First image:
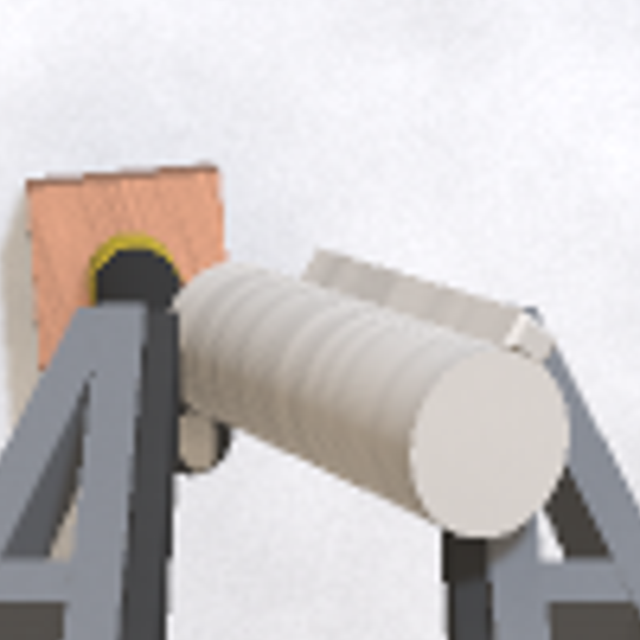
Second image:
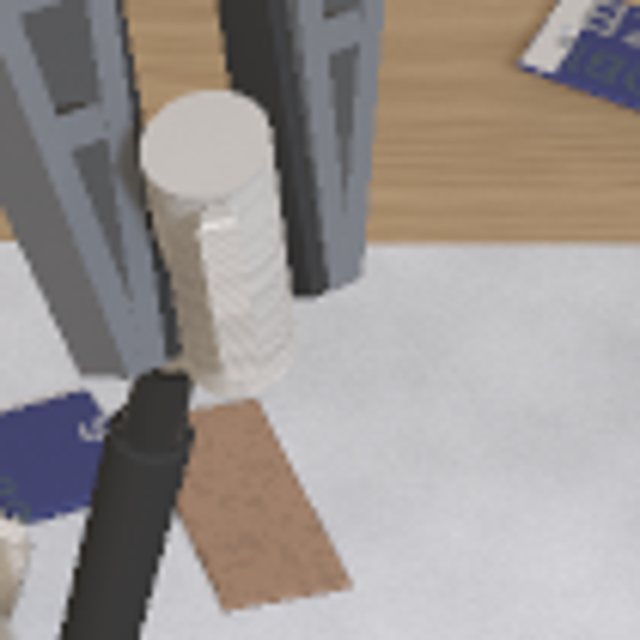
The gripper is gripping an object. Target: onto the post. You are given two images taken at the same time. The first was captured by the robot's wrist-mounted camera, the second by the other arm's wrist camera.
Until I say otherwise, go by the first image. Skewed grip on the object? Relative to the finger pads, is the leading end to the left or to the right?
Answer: left
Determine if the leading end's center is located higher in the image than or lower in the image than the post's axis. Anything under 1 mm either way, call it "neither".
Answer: higher
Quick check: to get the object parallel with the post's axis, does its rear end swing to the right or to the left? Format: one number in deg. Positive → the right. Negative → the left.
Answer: -20.9
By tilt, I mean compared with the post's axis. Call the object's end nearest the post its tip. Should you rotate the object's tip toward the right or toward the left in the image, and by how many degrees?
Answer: Toward the right, 20.9°
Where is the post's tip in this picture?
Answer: (201, 457)
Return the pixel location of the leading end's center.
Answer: (229, 338)
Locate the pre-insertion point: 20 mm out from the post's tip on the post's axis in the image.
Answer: (231, 534)
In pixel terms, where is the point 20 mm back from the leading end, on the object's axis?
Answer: (375, 397)
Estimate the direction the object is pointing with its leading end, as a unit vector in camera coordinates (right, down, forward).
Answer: [-0.48, -0.03, 0.87]
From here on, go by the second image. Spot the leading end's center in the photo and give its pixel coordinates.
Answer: (238, 349)
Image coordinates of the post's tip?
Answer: (181, 312)
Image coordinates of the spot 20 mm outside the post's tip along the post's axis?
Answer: (220, 156)
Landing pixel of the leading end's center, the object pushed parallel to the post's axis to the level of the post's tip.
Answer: (231, 373)
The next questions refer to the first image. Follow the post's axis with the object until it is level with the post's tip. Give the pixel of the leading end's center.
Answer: (224, 329)
